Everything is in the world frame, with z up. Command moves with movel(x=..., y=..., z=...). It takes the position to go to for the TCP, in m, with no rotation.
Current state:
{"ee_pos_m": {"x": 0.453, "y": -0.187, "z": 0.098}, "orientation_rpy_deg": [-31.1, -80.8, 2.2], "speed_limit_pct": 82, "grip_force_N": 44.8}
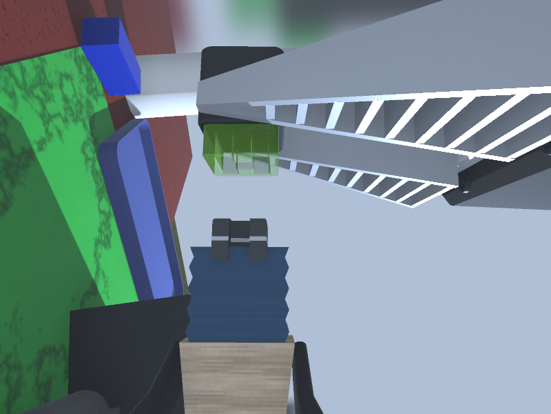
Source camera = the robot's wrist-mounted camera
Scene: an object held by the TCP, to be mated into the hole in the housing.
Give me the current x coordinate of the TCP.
0.453 m
